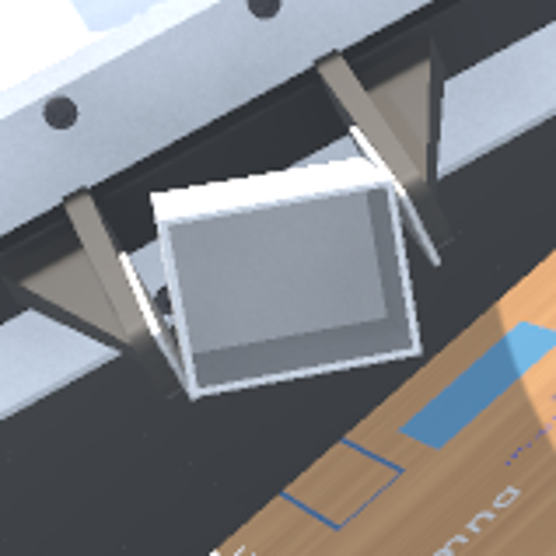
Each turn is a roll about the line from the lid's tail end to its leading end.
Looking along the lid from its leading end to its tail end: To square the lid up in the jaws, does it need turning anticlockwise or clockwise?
Anticlockwise

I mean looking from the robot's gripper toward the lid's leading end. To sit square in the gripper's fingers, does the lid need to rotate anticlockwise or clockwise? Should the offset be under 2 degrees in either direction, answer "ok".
Clockwise

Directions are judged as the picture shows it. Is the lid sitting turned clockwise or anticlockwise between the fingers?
Clockwise

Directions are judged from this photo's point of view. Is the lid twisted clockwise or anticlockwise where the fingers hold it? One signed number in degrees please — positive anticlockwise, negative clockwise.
-19

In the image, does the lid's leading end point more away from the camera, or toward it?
Toward
